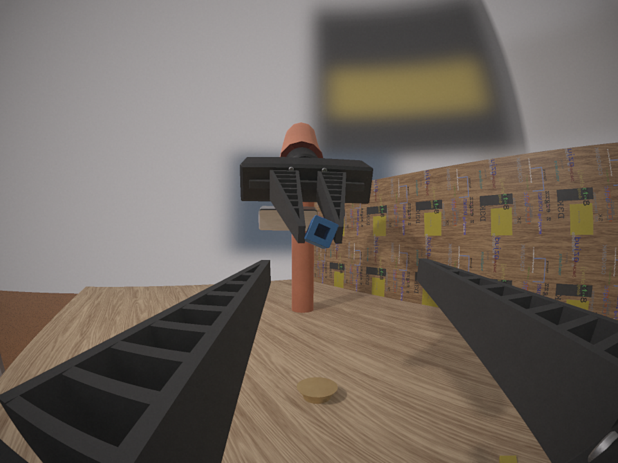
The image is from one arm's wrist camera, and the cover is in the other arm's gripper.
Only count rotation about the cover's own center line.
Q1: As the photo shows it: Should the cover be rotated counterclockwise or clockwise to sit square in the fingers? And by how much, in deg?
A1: Counterclockwise, 23.0°
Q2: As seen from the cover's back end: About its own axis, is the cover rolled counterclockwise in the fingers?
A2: Yes
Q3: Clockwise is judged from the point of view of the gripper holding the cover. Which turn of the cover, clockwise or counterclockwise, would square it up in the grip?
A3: Clockwise
